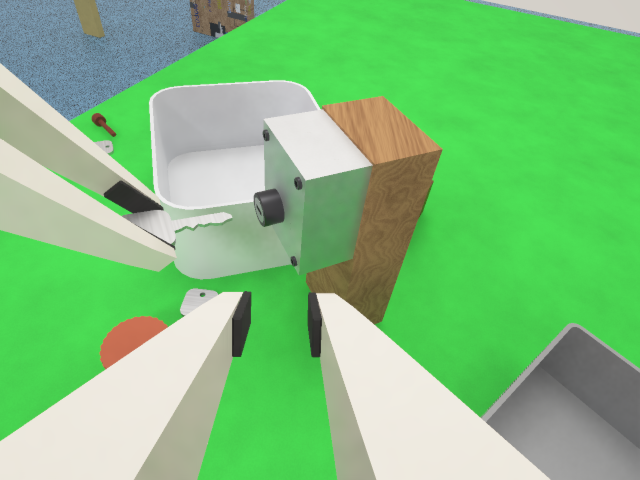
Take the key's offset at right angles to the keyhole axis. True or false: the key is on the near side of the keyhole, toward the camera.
True

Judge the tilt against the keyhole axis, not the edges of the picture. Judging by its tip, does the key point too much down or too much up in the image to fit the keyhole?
down

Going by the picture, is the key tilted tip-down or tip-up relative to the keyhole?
tip-down

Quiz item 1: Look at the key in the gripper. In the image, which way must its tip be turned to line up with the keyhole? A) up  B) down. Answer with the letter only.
A
